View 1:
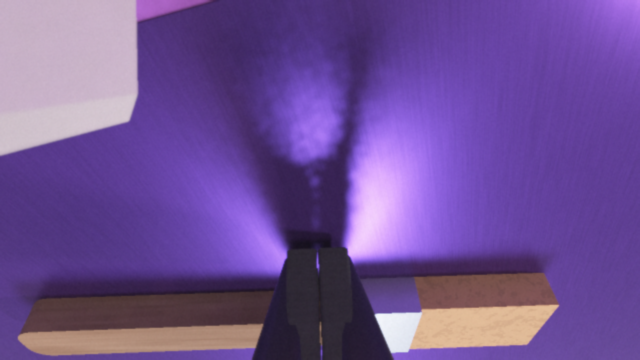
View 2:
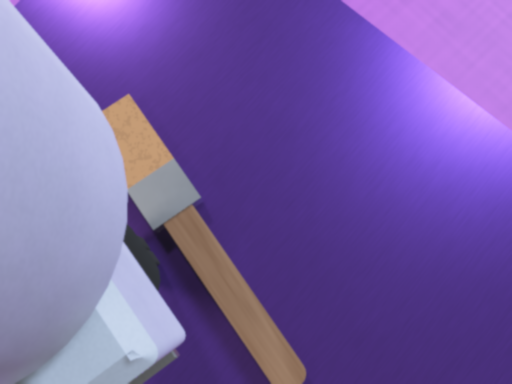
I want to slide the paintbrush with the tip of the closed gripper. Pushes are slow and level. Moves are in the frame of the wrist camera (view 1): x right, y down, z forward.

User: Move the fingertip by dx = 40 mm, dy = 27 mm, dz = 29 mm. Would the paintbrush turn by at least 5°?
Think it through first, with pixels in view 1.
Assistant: The push goes from (317, 263) to (425, 319).
In view 1, it goes mostly right.
The center of mass is at (316, 318). Projected to the push's height, it's at (316, 313).
The push's line passes above the center of mass.
Pushing right, above the center of mass, turns it clockwise.
Answer: Yes.

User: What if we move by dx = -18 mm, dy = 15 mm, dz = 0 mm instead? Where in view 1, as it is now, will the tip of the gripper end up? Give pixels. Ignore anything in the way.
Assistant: (258, 312)

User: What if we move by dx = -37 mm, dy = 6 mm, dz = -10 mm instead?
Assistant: (186, 293)
